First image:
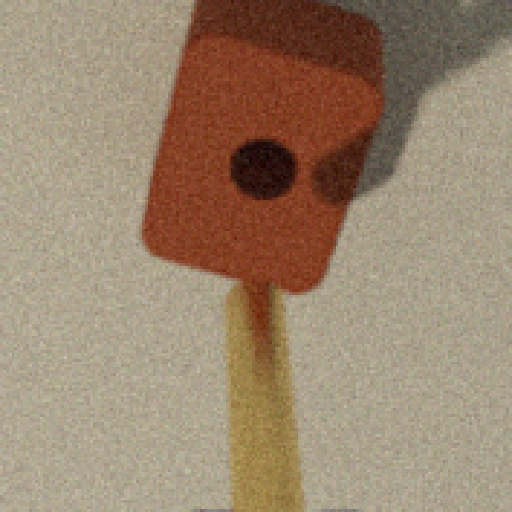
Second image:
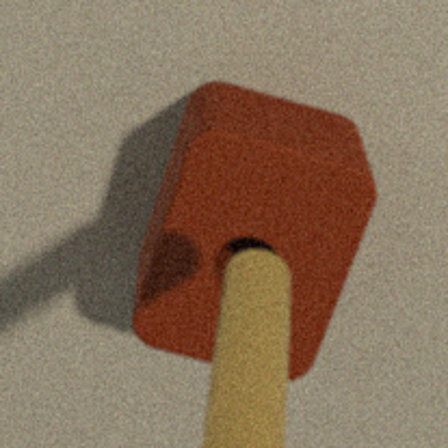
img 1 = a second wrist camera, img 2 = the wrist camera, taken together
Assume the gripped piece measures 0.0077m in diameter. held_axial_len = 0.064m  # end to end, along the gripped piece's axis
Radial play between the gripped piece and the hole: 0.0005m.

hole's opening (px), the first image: [263, 169]
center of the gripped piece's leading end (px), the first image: [254, 306]
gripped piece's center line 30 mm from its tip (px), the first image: [264, 450]
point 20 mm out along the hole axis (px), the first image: [255, 253]
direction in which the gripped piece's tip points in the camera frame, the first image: [-0.09, -0.64, 0.76]
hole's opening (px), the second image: [246, 266]
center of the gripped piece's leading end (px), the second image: [257, 278]
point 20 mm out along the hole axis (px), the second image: [252, 357]
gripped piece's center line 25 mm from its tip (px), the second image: [244, 429]
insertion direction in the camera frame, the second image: [0.02, -0.31, 0.95]
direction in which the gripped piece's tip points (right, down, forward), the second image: [0.11, -0.35, 0.93]
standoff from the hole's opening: 18 mm
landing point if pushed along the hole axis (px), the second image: [251, 205]
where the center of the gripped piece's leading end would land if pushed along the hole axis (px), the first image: [261, 230]

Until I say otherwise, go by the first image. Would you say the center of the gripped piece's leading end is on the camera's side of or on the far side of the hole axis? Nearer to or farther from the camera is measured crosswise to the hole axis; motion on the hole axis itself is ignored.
far side

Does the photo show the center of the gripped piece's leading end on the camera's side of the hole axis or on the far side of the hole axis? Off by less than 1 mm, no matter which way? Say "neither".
far side

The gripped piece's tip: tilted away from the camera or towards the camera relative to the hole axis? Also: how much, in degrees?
away, 3.1 degrees

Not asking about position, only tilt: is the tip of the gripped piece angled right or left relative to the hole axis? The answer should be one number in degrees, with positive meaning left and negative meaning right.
4.7

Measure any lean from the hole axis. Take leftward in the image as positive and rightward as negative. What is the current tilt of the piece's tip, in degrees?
4.7°

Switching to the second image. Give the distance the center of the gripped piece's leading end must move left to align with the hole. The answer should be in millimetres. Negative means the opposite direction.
1

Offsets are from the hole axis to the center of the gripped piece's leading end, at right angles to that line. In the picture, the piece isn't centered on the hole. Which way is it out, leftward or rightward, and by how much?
Rightward, 1 mm

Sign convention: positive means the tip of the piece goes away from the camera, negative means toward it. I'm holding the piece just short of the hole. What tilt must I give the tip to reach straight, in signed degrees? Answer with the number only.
2.2

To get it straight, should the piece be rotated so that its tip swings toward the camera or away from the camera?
Away from the camera
